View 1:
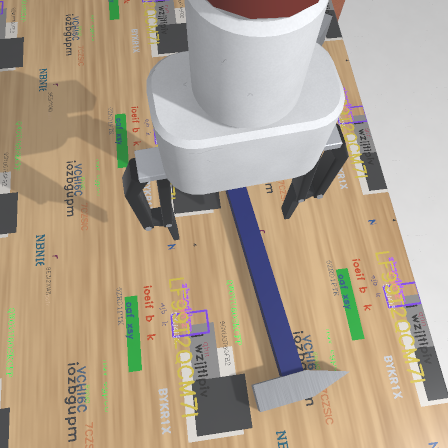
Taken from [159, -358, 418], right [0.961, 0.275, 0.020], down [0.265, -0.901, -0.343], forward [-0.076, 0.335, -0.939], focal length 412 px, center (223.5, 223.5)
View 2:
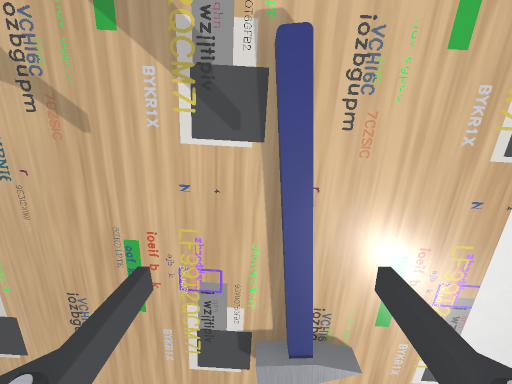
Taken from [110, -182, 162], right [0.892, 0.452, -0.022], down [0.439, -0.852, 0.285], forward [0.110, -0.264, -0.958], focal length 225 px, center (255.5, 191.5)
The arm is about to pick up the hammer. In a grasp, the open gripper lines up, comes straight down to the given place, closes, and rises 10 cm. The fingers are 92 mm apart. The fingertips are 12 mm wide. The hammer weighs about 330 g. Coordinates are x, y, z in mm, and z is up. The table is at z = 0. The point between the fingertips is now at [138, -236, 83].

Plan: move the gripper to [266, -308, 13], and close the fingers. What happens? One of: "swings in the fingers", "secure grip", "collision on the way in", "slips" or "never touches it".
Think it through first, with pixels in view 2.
Open fingertips: [302, 346] and [410, 347]
Their height above the table: 13 mm
Way in: a finger hits the hammer at [297, 356].
Answer: collision on the way in
